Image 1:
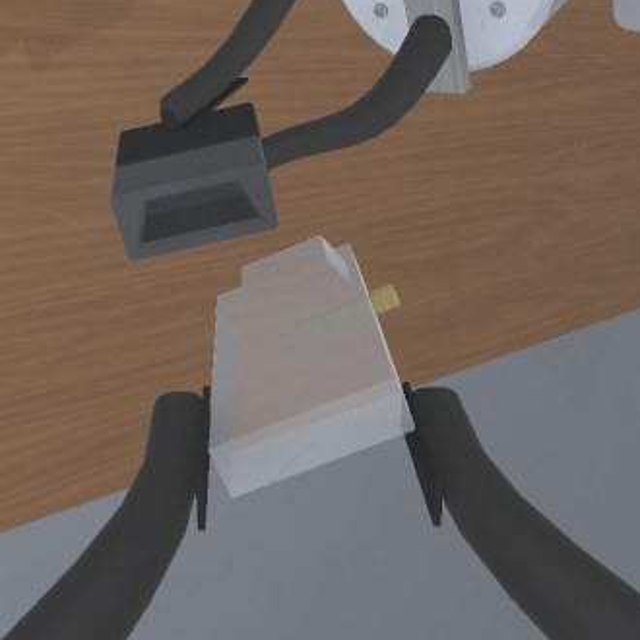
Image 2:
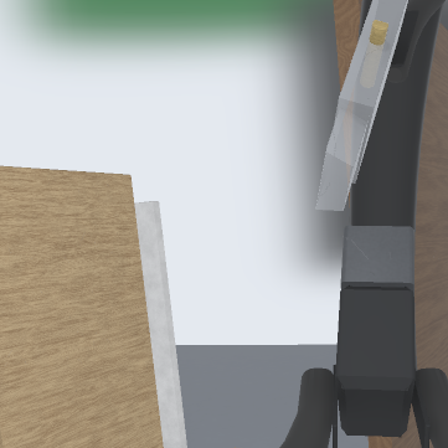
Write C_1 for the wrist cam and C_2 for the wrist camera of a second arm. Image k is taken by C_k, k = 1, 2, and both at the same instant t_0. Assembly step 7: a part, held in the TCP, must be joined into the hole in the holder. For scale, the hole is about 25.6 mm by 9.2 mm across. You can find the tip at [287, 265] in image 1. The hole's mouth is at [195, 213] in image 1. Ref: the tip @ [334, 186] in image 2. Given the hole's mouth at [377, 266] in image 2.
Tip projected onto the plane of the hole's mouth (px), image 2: [331, 225]
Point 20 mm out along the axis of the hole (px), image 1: [197, 258]
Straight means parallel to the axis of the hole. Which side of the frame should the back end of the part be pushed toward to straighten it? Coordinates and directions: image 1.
Right
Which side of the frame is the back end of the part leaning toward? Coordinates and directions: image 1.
Left
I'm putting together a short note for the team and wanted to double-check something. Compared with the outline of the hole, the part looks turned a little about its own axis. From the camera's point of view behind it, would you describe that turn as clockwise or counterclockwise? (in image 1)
Counterclockwise
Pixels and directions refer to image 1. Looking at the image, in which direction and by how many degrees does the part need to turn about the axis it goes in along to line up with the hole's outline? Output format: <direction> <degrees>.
clockwise 11
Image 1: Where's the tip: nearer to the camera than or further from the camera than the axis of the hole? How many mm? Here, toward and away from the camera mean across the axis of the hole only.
Further, 8.7 mm
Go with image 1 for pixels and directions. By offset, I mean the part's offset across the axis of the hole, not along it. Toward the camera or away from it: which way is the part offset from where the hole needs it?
Away
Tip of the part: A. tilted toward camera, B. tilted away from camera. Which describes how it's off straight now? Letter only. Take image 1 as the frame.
B
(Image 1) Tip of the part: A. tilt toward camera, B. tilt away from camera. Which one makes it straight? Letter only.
A
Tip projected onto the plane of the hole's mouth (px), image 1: [282, 239]
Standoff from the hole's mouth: 11.2 mm
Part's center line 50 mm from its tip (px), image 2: [378, 48]
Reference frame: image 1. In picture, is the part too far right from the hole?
Yes
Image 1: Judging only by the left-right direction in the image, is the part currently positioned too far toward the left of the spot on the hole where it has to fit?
No
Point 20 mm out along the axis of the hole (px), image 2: [379, 202]
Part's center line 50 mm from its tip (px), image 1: [301, 368]
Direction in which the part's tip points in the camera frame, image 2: [-0.24, 0.84, -0.49]
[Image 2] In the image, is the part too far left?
Yes
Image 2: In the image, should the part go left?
No
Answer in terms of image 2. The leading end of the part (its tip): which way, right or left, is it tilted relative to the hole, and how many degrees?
Left, 11°
